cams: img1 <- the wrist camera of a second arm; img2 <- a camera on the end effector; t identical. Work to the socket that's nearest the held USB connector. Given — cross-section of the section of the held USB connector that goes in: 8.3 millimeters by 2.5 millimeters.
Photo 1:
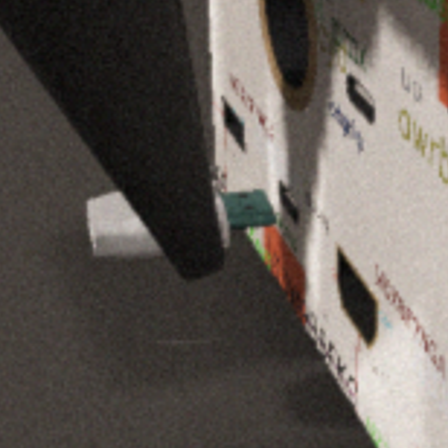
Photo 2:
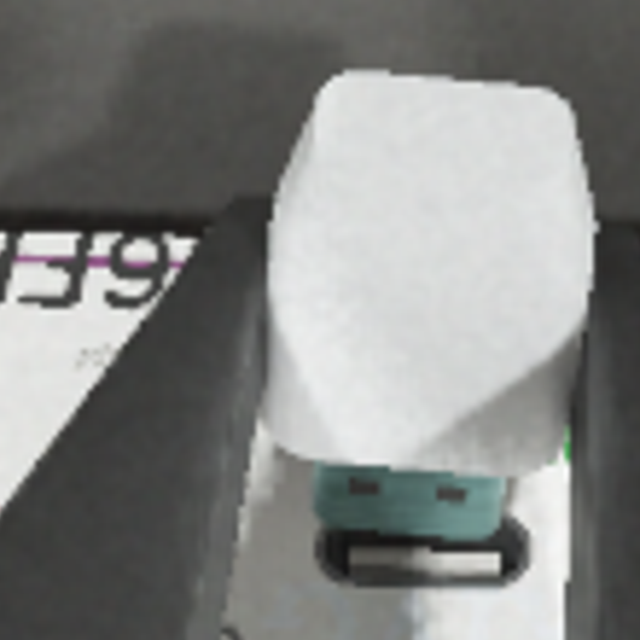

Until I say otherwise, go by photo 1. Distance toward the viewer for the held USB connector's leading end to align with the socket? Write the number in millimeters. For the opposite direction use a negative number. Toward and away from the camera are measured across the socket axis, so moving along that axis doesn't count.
-0.6

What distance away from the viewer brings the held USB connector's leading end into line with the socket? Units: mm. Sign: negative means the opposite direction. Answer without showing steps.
0.6

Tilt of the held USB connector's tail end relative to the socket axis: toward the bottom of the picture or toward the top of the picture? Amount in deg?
Up, 2°

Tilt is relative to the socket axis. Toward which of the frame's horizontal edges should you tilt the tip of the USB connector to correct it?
Toward the top edge

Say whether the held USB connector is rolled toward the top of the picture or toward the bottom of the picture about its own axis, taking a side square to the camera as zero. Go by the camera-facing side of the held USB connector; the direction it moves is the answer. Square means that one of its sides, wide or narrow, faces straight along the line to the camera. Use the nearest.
Down

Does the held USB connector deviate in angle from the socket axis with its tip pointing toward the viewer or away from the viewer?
Toward

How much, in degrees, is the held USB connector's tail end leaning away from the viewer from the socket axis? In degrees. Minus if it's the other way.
5

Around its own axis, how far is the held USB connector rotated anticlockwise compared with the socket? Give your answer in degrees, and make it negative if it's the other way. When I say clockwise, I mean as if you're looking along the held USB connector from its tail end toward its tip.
0

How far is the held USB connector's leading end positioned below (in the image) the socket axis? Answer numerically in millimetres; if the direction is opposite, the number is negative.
0.3
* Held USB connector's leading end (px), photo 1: [270, 206]
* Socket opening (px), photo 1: [288, 202]
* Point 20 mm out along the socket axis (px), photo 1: [148, 223]
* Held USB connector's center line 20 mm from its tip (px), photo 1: [126, 223]
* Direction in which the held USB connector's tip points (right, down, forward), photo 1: [0.99, -0.13, 0.05]
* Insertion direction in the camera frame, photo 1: [0.98, -0.18, 0.12]
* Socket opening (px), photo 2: [423, 548]
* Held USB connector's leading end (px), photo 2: [406, 510]
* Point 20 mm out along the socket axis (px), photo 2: [409, 253]
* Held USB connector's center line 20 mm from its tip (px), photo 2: [436, 207]
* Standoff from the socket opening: 2.9 mm
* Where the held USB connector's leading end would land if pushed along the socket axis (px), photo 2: [408, 548]
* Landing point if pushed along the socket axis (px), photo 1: [289, 203]
